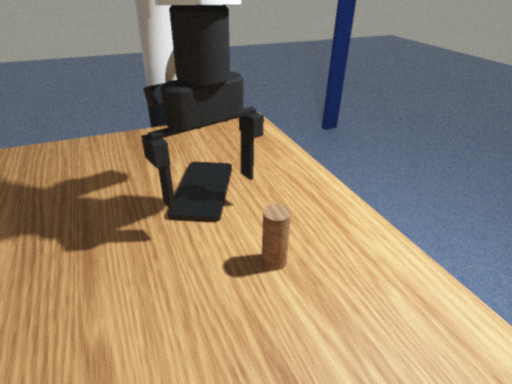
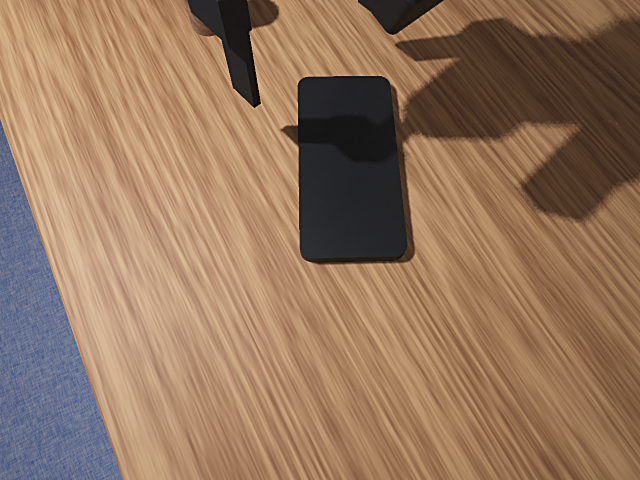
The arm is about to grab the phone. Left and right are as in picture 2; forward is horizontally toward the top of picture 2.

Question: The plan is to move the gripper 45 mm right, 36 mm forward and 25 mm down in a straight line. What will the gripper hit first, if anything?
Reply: Nothing
